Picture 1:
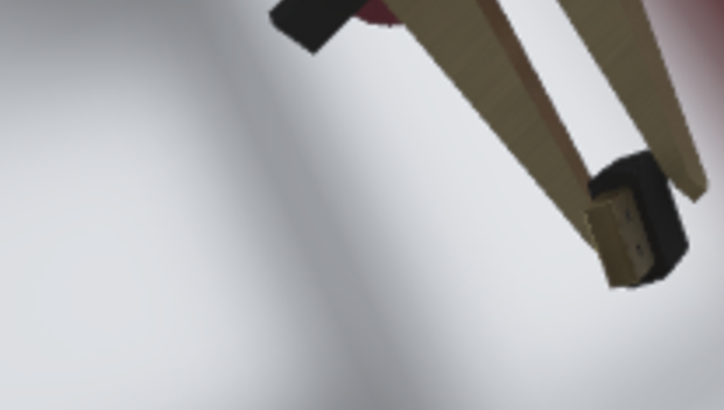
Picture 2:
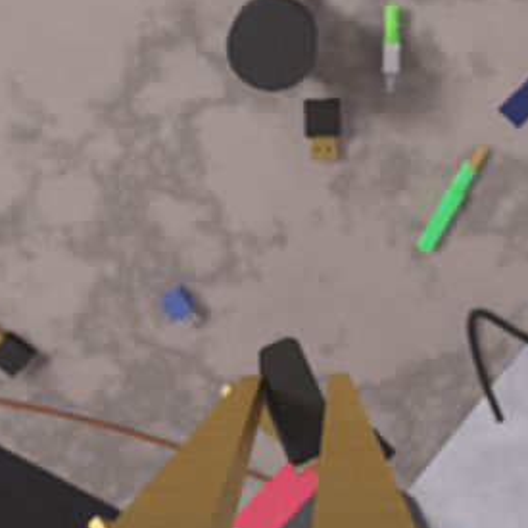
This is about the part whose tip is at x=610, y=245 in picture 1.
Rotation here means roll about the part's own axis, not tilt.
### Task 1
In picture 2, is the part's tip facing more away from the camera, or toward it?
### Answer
Away
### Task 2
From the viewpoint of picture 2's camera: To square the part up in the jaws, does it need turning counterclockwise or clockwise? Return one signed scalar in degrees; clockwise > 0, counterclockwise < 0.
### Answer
24
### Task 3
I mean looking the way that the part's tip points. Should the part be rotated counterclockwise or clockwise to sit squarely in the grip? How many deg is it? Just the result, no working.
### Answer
Clockwise, 24°
